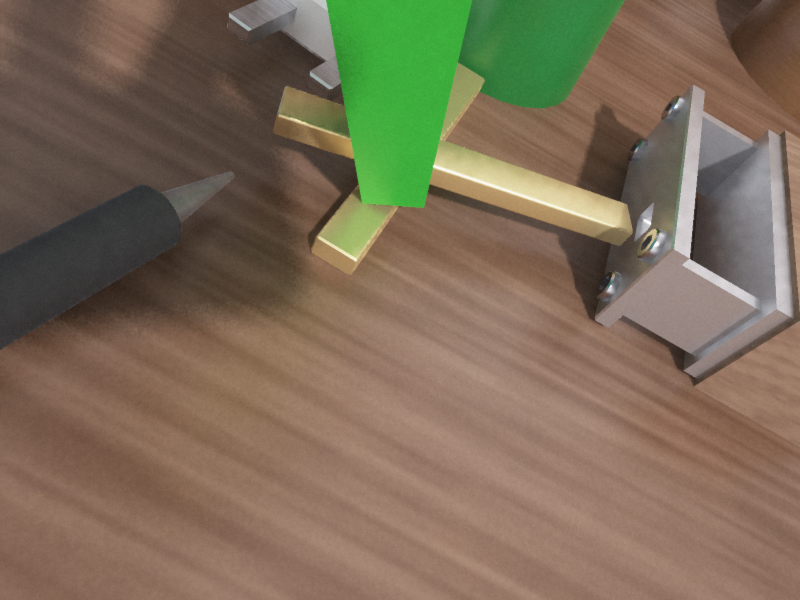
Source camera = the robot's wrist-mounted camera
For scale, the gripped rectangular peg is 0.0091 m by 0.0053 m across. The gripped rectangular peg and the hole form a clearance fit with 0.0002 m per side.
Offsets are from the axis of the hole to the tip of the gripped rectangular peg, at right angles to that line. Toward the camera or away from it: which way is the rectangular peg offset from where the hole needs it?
Away
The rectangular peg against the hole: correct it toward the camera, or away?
toward the camera
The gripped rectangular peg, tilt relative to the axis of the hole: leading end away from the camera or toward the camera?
Away
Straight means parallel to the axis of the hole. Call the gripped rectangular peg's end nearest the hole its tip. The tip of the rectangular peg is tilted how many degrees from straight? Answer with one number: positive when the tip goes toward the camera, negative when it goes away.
-16°
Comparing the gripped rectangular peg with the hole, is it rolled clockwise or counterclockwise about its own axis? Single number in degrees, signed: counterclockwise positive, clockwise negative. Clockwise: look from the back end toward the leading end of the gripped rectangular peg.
0
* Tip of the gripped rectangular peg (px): (623, 225)
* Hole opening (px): (644, 221)
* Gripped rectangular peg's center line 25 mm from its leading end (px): (525, 192)
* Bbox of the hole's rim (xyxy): [633, 200, 654, 243]
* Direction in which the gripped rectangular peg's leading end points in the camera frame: [0.93, 0.25, 0.26]
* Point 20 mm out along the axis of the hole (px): (566, 176)
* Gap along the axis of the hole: 3 mm
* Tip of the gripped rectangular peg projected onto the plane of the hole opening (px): (635, 231)
